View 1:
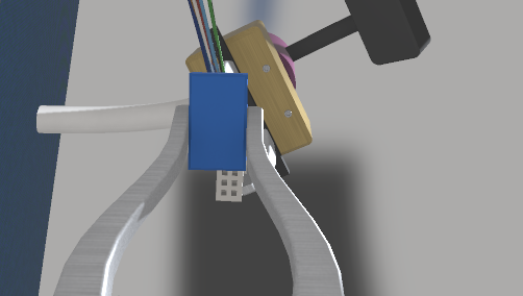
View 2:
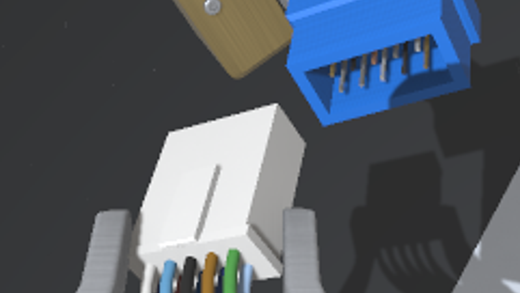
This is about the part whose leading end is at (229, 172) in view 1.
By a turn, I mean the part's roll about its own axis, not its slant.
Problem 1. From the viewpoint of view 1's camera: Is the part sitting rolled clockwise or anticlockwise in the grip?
clockwise

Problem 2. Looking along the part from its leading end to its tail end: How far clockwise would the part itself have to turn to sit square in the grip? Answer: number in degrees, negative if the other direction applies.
-29

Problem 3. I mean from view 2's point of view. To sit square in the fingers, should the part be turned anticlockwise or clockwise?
clockwise

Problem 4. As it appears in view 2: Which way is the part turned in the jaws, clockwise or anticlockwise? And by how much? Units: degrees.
anticlockwise, 29°
